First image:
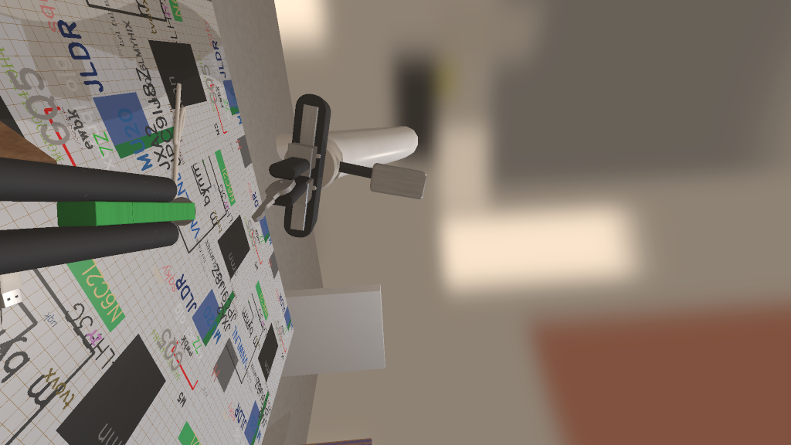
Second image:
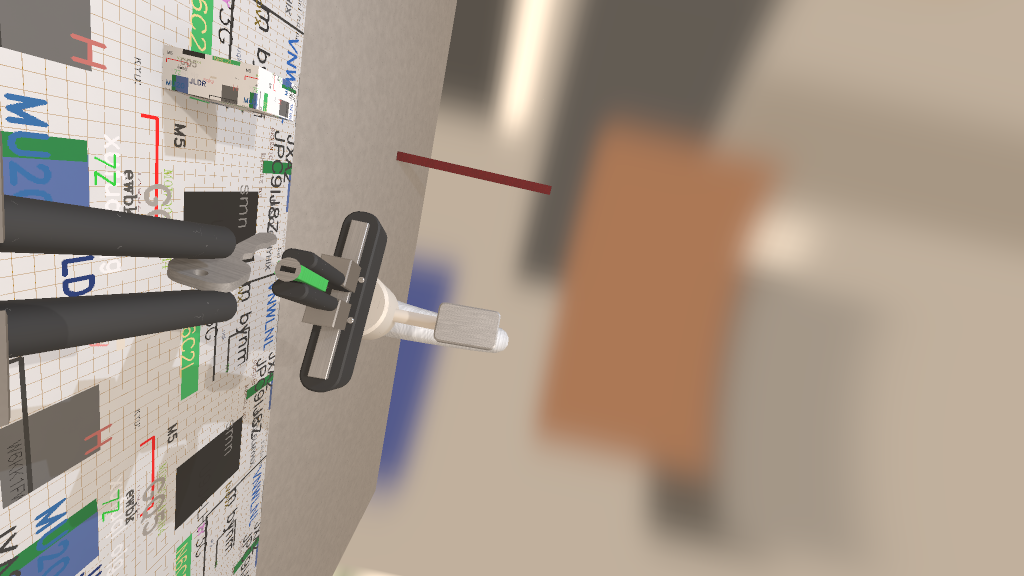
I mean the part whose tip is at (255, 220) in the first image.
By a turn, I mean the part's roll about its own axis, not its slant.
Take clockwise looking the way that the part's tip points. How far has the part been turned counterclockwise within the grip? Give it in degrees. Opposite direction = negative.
-22
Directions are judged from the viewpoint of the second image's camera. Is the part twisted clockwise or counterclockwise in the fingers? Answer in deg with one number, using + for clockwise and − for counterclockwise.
22
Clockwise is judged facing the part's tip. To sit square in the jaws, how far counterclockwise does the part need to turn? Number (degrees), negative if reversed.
-22
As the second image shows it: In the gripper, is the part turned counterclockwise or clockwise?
Clockwise
